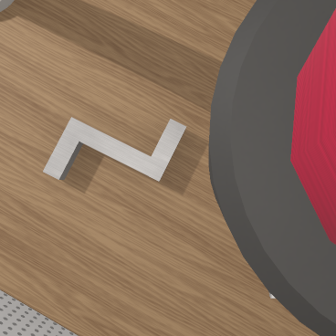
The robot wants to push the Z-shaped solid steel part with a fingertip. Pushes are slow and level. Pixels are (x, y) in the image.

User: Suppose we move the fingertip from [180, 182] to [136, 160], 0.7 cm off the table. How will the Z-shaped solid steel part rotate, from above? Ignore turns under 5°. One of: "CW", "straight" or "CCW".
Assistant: straight
